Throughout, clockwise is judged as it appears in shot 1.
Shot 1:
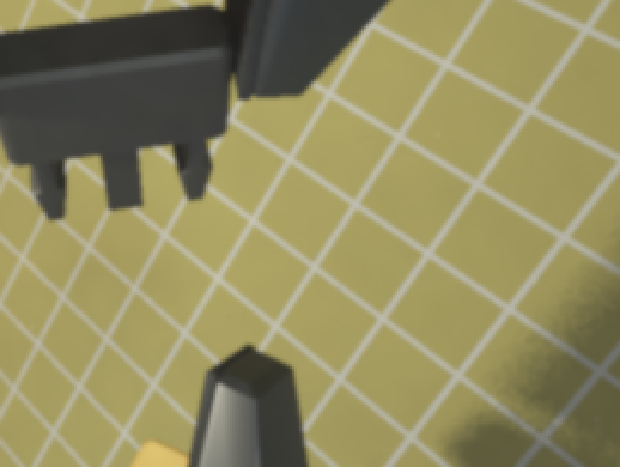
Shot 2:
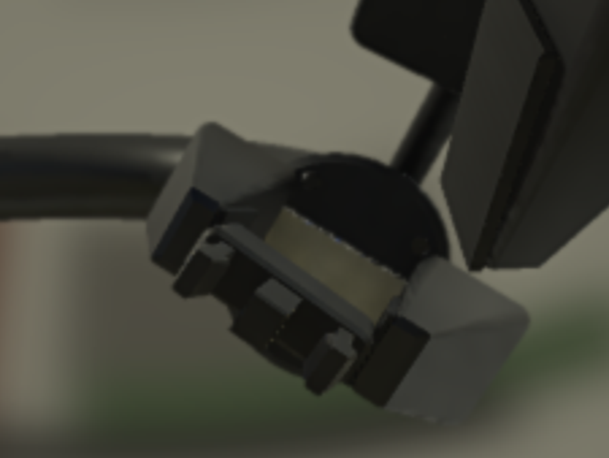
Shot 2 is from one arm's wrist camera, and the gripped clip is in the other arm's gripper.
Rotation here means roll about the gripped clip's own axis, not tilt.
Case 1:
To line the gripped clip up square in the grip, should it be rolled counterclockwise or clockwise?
clockwise

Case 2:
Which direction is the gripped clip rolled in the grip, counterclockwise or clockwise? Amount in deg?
4° counterclockwise
